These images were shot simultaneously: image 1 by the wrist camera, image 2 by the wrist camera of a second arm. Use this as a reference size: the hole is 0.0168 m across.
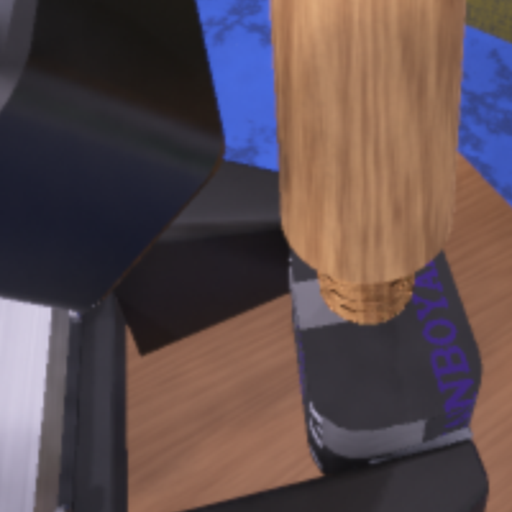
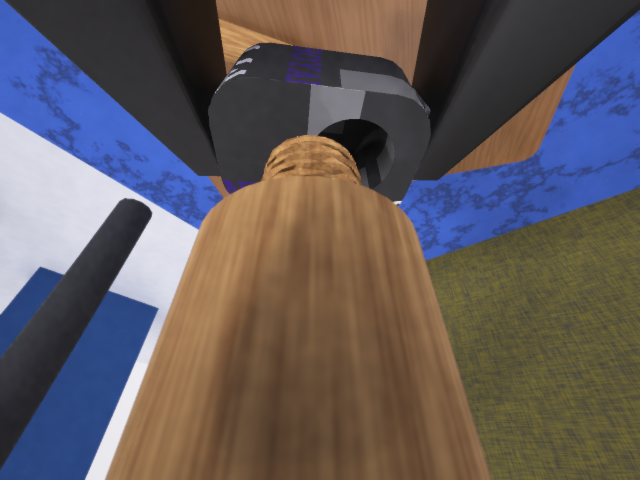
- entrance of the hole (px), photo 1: (364, 271)
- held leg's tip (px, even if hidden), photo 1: (366, 280)
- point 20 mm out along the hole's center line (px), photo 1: (369, 196)
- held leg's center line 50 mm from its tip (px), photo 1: (367, 33)
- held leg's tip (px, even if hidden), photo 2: (311, 178)
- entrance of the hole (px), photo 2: (350, 161)
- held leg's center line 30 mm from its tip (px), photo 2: (306, 370)
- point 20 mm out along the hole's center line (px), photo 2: (359, 239)
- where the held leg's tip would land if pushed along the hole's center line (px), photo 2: (313, 150)
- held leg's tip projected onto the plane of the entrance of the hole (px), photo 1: (364, 311)

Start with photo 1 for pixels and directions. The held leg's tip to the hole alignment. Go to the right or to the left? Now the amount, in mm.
left, 0.5 mm

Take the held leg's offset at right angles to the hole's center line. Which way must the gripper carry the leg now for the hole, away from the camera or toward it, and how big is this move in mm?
Away from the camera, 7.6 mm.

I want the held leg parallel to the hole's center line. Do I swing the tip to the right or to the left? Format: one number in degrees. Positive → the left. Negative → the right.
2.3

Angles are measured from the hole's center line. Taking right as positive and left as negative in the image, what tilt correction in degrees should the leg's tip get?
-2.3°
